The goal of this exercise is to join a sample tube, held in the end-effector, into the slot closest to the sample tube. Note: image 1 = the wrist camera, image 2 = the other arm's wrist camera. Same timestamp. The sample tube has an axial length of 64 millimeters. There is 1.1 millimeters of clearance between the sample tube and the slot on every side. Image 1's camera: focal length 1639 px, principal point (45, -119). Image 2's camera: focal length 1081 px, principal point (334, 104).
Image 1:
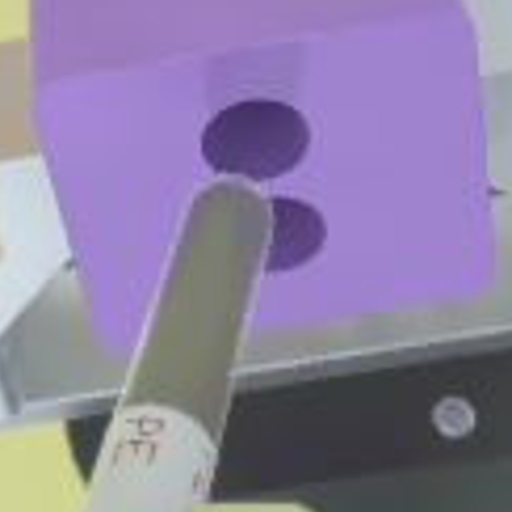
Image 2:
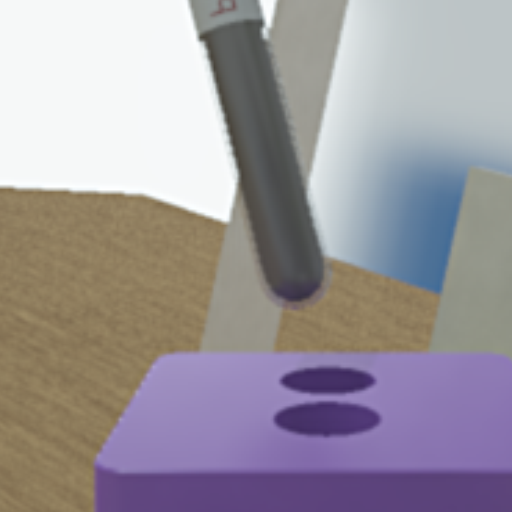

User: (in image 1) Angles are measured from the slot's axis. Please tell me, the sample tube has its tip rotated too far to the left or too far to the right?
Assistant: Too far to the right.
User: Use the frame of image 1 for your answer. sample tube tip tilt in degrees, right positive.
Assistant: 15.3
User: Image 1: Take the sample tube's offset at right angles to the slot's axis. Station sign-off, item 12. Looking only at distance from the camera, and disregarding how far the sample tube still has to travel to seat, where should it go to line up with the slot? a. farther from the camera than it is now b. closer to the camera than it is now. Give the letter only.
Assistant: a
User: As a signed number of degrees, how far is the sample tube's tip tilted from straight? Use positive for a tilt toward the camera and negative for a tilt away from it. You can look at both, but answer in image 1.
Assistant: -10.8°
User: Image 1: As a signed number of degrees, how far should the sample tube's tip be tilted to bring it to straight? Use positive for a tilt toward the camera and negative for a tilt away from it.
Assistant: +10.8°
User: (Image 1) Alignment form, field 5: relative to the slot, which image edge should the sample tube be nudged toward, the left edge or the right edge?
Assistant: Right edge
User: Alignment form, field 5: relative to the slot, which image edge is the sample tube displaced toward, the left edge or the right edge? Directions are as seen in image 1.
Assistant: Left edge
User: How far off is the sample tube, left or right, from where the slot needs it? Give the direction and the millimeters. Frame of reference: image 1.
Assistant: 2.6 mm left
